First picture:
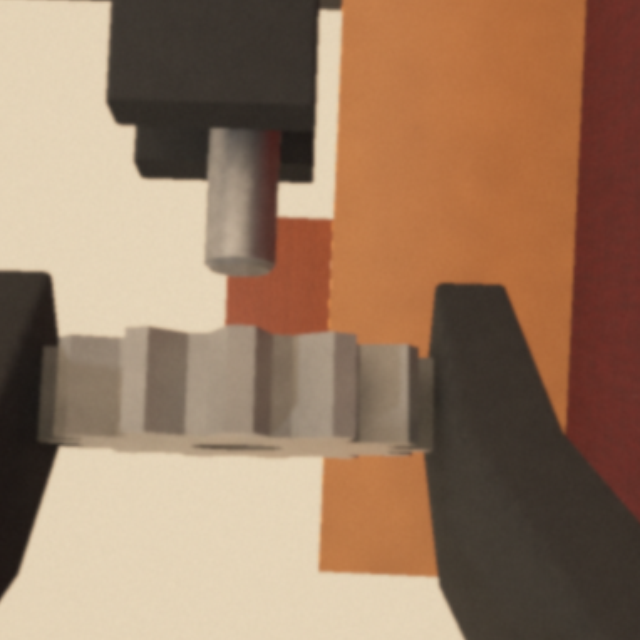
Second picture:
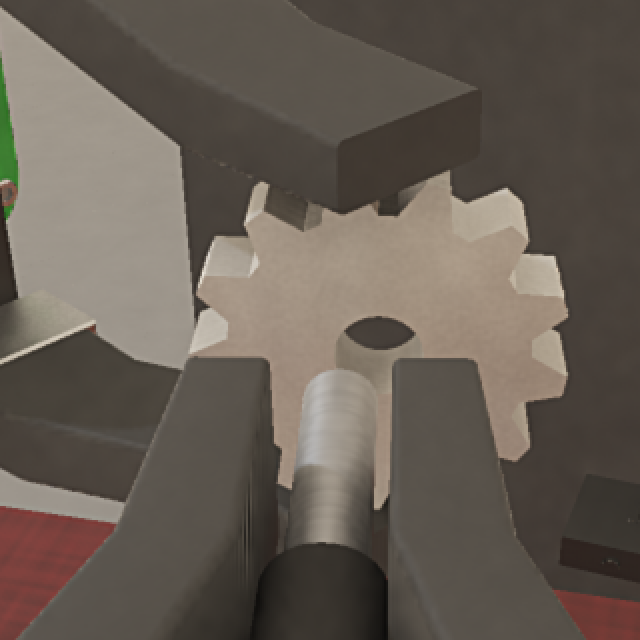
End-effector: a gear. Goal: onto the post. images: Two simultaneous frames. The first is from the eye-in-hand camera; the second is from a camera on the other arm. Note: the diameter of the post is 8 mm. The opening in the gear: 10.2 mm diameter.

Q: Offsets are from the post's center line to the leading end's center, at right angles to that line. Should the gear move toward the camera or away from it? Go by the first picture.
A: toward

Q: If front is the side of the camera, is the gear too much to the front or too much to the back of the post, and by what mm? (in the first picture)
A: Too much to the back, 3.8 mm.

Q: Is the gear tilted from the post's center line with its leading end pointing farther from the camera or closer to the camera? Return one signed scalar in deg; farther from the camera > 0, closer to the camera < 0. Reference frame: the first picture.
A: 0

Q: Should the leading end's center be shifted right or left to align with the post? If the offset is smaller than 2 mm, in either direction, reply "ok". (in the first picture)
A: ok

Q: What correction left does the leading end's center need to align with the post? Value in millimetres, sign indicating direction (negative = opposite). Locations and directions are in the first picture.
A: +0.4
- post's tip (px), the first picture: (239, 270)
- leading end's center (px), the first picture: (240, 357)
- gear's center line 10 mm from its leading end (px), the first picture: (237, 446)
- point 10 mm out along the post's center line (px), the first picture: (236, 359)
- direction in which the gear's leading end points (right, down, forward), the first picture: [0.02, -0.98, 0.18]
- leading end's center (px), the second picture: (378, 355)
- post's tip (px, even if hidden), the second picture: (340, 397)
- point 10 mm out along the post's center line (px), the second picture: (344, 350)
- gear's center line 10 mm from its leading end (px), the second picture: (380, 313)
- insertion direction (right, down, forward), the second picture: [-0.03, 0.53, -0.85]
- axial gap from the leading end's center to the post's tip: 9.2 mm
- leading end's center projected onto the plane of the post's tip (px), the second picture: (376, 399)
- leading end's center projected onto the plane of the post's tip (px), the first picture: (243, 277)
